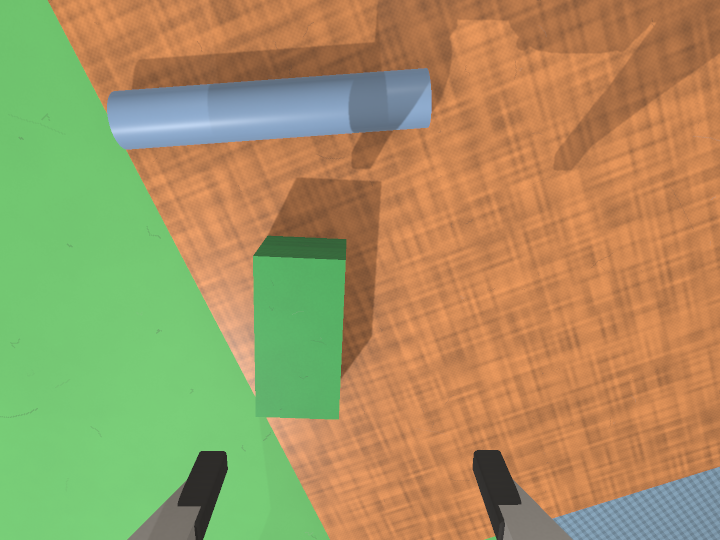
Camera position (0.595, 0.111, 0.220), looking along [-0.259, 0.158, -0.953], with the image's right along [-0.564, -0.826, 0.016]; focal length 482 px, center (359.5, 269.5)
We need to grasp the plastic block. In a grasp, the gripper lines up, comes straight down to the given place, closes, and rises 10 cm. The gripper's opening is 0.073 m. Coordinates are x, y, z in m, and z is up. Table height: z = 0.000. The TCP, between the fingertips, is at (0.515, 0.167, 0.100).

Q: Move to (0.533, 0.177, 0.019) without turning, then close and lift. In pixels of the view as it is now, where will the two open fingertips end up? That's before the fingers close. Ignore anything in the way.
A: (227, 320) and (389, 320)

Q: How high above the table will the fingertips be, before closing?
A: 0.019 m

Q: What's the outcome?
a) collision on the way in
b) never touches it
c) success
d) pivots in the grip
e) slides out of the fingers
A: c

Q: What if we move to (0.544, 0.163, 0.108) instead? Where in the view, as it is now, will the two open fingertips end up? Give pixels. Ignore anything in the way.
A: (163, 397) and (437, 397)
